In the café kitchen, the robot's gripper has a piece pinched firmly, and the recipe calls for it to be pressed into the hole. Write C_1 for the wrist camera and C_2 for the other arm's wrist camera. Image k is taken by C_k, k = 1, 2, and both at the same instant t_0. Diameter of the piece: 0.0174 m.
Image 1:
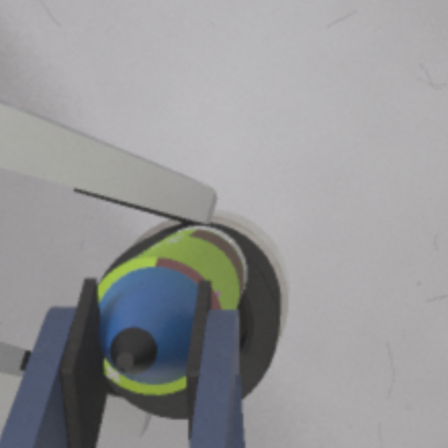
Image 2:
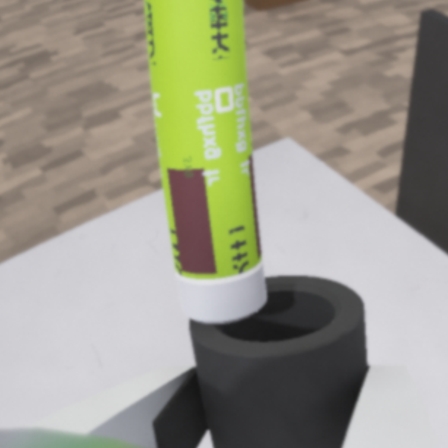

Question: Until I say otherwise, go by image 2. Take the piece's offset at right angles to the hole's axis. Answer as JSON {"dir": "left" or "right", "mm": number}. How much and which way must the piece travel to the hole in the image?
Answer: {"dir": "right", "mm": 10}
